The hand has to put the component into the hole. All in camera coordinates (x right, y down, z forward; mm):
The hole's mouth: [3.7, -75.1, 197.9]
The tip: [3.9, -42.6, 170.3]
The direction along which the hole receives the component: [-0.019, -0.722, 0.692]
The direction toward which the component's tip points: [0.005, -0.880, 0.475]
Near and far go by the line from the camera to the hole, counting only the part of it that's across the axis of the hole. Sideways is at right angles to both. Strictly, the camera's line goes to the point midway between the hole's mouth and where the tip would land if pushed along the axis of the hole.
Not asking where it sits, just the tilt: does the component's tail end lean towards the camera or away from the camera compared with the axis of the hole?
away

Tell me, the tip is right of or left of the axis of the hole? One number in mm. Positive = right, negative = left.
-1

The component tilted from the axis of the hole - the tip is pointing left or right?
right

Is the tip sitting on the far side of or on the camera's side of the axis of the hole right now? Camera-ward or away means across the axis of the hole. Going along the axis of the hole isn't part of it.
far side
